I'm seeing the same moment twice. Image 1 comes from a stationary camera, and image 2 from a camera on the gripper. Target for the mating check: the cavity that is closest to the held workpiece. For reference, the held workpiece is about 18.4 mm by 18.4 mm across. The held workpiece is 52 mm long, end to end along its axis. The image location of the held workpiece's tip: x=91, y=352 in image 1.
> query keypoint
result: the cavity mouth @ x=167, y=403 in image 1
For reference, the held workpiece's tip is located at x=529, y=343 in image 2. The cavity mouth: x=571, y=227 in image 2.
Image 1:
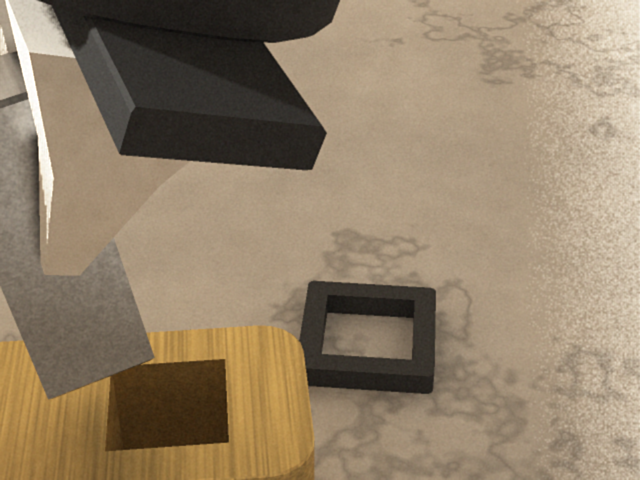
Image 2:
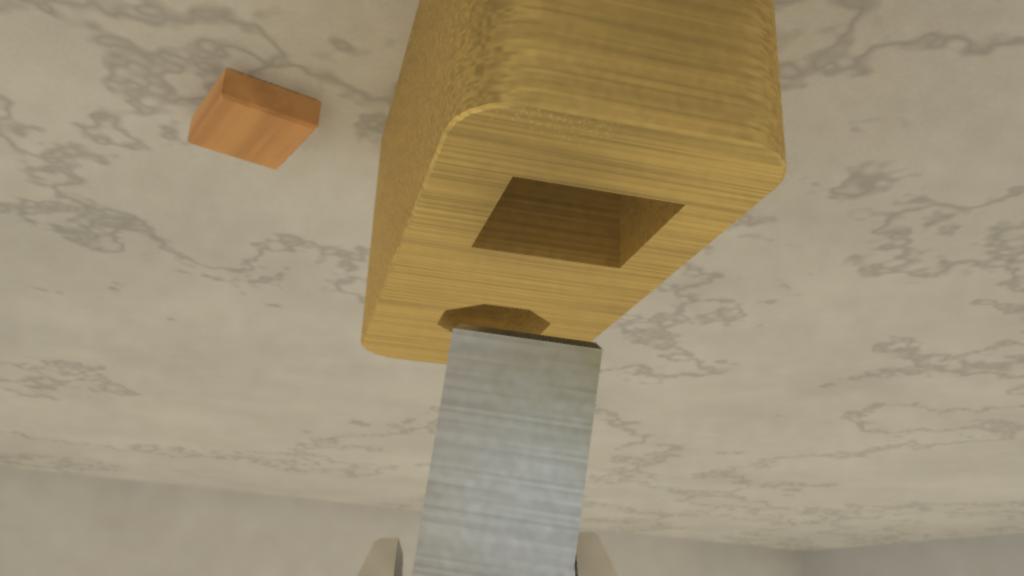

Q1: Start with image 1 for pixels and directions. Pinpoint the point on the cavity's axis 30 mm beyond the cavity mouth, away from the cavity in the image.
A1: x=153, y=271

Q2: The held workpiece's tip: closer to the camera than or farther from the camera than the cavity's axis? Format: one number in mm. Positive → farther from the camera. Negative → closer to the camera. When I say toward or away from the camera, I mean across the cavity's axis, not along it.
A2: 3.1

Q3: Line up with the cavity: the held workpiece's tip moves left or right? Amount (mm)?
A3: 11.7 mm right

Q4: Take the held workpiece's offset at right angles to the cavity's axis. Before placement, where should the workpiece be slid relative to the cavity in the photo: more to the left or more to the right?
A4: It should be slid more to the right.

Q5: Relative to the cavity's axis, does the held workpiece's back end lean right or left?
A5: left

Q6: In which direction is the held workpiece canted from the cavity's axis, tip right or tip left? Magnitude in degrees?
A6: 9.5° right

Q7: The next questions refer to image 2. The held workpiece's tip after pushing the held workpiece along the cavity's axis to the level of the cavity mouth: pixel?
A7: x=532, y=260

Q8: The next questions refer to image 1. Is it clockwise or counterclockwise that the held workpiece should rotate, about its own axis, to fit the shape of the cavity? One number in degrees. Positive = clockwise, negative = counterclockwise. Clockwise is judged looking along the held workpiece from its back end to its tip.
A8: 16.8

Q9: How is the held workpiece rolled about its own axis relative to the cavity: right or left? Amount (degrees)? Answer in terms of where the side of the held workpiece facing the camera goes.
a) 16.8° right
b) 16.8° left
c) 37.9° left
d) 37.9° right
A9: a

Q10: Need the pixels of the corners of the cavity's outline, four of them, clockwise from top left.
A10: x=111, y=366, x=225, y=358, x=229, y=442, x=104, y=451

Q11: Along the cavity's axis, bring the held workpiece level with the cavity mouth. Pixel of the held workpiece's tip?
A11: x=100, y=401

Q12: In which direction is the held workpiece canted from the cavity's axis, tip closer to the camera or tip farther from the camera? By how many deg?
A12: 5.1° closer

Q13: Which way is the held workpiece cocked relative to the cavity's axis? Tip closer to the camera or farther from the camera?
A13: closer

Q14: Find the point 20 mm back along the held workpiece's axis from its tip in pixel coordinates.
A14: x=56, y=258

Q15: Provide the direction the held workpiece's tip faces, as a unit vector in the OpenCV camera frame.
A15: [0.18, 0.82, 0.55]

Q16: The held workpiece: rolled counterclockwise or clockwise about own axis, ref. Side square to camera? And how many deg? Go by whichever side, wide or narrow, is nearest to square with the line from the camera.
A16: 0.1° counterclockwise

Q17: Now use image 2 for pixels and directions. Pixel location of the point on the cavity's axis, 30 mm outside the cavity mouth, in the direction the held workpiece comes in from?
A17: x=567, y=467

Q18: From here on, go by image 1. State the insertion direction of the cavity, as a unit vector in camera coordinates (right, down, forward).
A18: [0.00, 0.80, 0.60]

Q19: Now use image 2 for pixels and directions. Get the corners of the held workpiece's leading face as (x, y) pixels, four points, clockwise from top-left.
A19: x=461, y=323, x=596, y=342, x=590, y=361, x=472, y=344

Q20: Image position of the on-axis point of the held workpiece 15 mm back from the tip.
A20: x=513, y=458

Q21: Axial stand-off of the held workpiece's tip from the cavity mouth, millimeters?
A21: 11.9 mm
